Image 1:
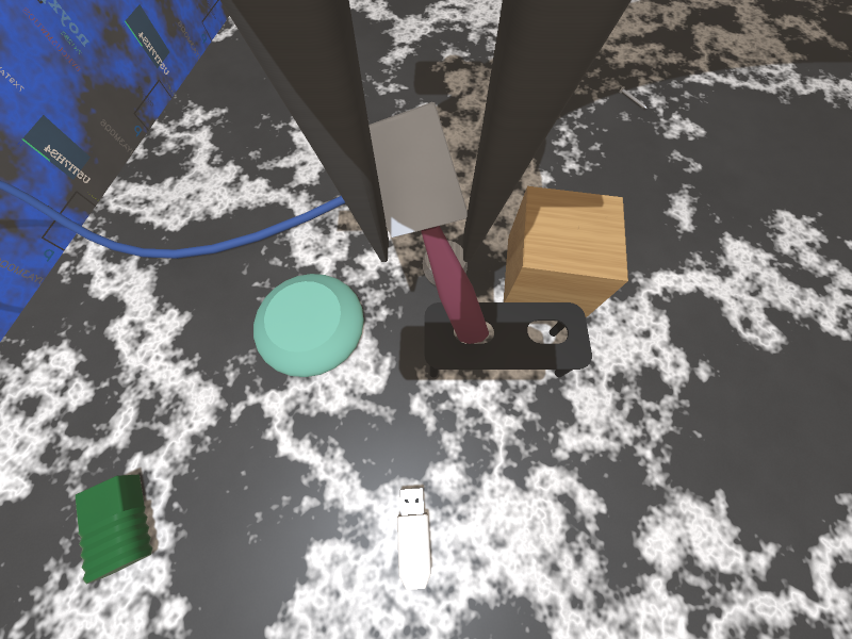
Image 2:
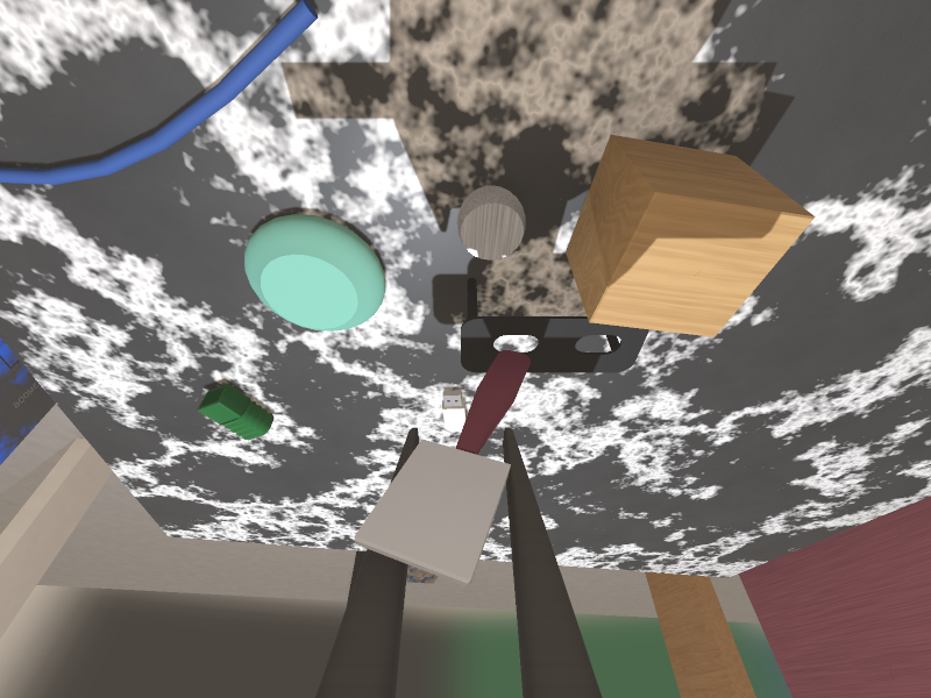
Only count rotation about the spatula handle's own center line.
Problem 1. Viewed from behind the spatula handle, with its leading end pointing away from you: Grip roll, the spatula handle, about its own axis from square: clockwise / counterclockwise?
clockwise

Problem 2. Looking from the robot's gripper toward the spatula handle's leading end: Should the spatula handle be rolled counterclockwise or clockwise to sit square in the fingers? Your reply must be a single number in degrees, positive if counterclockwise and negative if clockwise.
3.4

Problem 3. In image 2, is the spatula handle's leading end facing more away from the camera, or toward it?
away

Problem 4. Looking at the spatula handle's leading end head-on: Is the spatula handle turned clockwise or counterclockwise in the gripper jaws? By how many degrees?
counterclockwise, 3.4°
